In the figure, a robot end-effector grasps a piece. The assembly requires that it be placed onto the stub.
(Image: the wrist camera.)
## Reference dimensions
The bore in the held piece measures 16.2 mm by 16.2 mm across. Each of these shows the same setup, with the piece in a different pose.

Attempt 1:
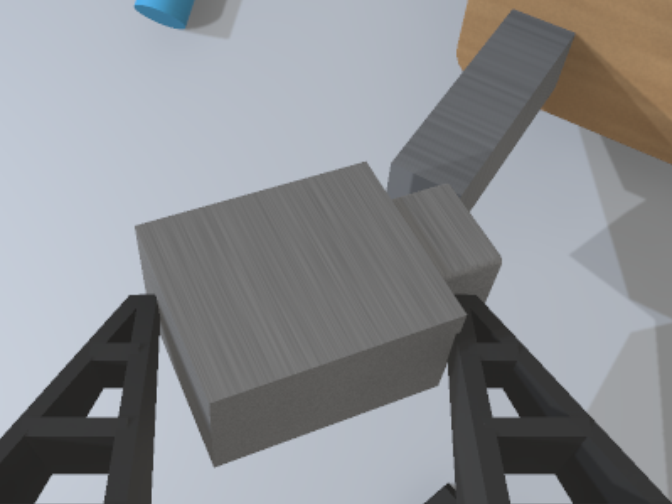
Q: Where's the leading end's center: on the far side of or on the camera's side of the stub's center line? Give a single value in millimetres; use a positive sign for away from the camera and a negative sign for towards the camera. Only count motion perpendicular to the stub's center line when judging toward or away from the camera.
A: -6.0
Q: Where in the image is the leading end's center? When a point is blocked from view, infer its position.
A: (462, 254)
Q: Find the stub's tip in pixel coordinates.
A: (419, 205)
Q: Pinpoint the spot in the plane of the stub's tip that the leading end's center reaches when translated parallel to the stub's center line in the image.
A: (482, 223)

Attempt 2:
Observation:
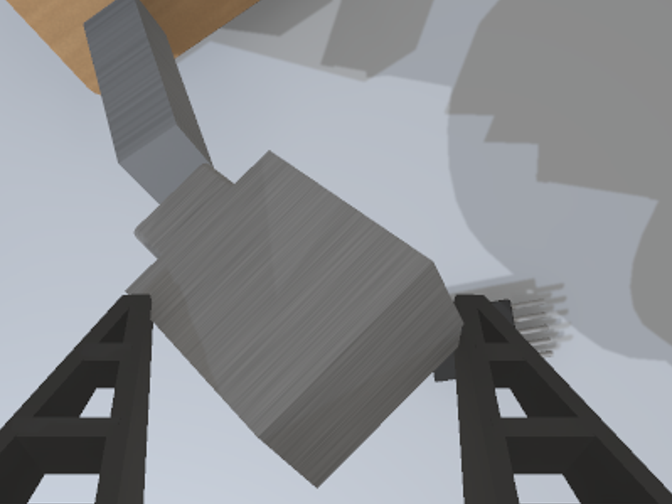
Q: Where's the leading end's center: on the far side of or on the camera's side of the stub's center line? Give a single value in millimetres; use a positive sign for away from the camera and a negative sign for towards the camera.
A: -0.1
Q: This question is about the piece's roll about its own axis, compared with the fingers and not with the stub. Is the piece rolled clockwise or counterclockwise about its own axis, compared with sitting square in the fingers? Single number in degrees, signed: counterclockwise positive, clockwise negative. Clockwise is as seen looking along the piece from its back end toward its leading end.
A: 30.4
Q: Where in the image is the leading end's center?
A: (194, 226)
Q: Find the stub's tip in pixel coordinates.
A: (167, 166)
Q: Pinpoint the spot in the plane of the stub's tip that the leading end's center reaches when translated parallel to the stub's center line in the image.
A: (174, 163)

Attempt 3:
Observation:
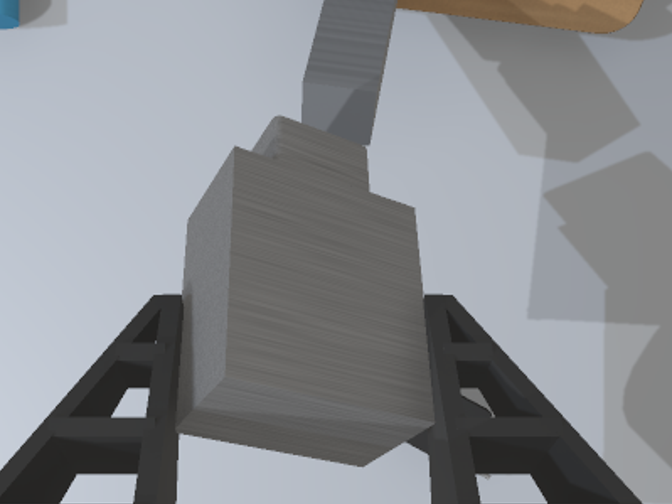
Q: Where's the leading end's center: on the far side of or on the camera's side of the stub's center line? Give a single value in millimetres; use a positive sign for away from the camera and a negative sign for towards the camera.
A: -2.1
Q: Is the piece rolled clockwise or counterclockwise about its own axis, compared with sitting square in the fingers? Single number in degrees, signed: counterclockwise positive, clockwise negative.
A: -26.6
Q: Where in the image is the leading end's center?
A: (299, 162)
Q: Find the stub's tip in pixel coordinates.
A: (337, 115)
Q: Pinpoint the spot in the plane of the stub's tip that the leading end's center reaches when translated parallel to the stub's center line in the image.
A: (314, 101)

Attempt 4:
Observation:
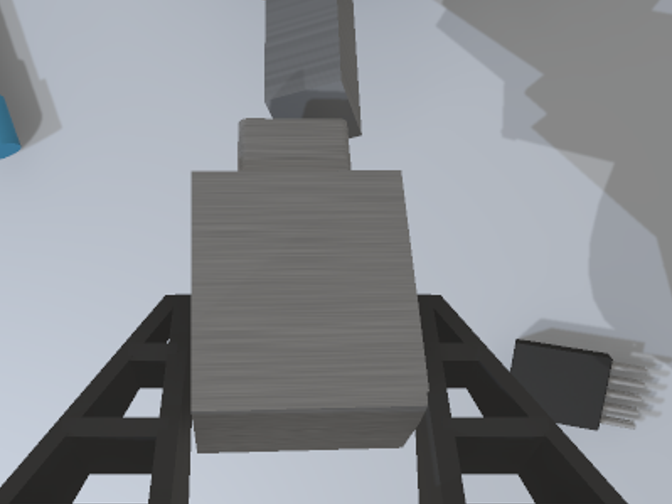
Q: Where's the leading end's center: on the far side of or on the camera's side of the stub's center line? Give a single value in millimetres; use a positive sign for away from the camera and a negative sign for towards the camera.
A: 2.3
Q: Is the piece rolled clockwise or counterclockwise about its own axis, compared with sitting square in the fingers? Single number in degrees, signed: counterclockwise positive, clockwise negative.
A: -3.5
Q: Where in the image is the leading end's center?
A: (289, 151)
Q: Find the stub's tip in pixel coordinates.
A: (314, 118)
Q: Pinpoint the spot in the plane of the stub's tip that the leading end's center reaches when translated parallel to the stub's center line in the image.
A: (289, 127)
